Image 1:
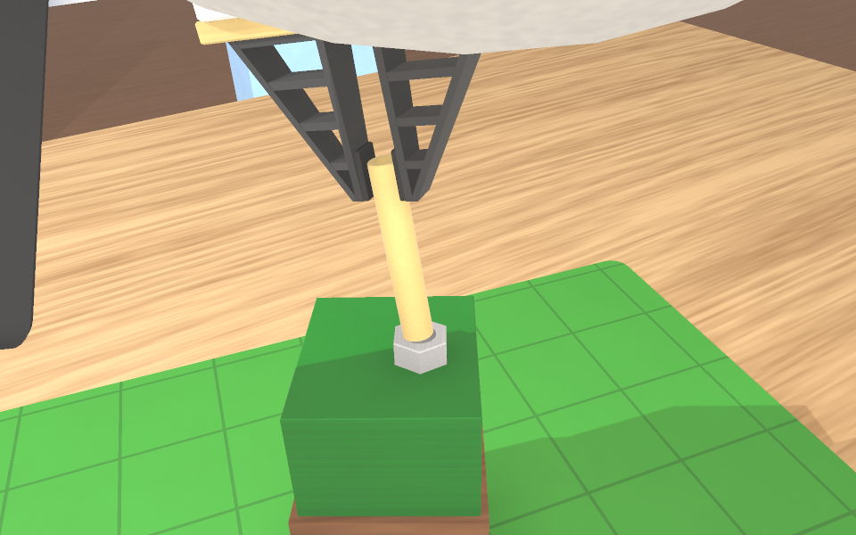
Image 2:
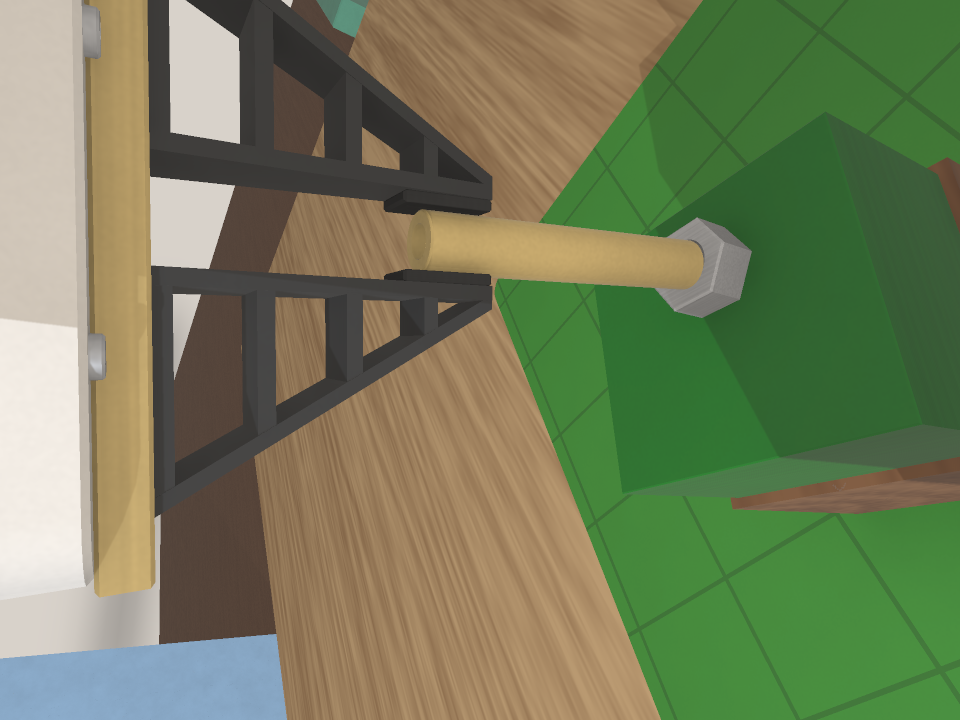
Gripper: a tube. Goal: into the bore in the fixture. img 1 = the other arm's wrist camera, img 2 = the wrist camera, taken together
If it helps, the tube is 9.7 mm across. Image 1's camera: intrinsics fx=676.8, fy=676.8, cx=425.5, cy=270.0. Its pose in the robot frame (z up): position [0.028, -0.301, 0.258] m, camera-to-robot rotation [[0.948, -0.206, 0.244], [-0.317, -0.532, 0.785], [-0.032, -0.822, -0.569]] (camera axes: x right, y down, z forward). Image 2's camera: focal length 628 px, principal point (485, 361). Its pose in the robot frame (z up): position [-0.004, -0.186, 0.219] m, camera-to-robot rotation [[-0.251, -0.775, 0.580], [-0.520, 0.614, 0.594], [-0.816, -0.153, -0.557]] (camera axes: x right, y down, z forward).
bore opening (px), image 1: (420, 334)
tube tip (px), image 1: (418, 333)
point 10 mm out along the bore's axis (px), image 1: (419, 307)
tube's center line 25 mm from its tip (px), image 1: (404, 262)
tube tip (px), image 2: (684, 265)
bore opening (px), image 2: (684, 264)
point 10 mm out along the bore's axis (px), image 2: (647, 253)
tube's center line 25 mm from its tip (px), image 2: (584, 256)
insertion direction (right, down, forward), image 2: [0.86, 0.13, 0.50]
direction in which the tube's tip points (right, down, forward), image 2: [0.87, -0.01, 0.50]
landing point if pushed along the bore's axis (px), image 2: (687, 265)
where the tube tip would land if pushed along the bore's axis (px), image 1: (418, 335)

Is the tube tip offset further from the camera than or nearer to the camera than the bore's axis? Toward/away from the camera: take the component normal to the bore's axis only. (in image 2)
nearer

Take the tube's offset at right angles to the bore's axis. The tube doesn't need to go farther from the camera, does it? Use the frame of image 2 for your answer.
Yes, it does.

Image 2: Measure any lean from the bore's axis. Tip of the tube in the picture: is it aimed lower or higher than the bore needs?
higher

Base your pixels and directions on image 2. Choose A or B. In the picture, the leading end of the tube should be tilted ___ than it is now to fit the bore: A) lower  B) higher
A

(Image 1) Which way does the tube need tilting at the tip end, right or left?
Left

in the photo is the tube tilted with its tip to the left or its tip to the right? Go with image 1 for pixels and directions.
right
